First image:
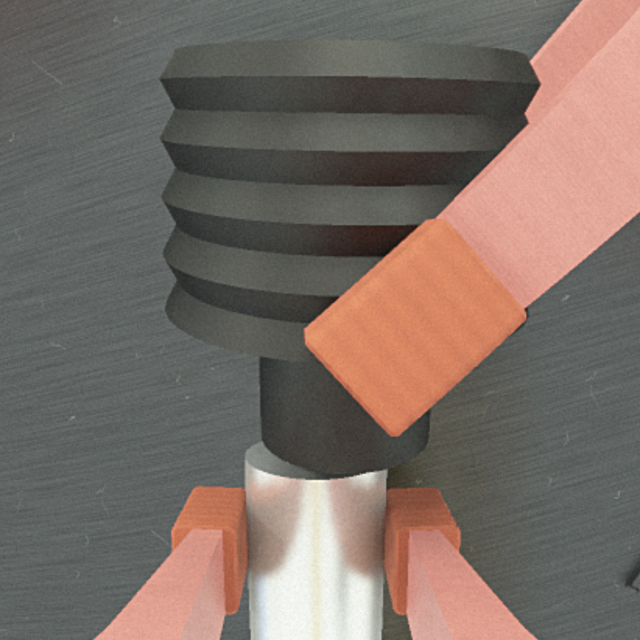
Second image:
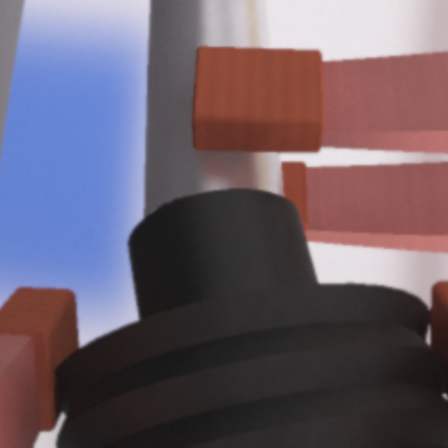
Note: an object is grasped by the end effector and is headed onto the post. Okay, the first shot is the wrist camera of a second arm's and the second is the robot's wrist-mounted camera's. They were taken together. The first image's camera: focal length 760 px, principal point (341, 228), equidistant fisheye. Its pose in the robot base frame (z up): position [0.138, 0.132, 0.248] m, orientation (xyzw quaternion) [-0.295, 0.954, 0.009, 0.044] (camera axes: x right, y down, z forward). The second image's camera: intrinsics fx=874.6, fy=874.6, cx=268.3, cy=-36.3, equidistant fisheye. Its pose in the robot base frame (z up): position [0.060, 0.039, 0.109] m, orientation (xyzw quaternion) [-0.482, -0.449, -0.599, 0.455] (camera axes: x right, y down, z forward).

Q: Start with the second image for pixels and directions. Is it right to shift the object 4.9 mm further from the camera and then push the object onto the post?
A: No. Tilt the object's tail end 9 degrees to the left, pivoting on its leading end. Then make that move, and push it straight on.
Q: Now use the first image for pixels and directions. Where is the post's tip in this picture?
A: (315, 454)
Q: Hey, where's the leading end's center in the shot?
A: (344, 434)
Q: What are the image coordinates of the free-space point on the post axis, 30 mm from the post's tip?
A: (316, 281)
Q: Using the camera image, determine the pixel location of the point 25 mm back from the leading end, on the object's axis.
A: (347, 294)
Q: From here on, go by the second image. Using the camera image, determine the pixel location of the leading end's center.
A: (214, 233)
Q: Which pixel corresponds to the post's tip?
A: (215, 228)
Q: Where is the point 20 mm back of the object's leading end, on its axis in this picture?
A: (238, 345)
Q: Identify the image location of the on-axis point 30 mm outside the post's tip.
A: (222, 396)
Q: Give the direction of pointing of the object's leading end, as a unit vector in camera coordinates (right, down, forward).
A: [-0.21, -0.69, 0.69]
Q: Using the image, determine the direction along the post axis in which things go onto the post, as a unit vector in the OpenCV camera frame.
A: [-0.07, -0.70, 0.71]
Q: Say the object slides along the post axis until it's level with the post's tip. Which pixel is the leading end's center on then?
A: (213, 214)
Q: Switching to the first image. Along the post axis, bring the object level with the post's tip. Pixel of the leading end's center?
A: (344, 454)
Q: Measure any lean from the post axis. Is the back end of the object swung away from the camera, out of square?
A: No
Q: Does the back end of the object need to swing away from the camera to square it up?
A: Yes
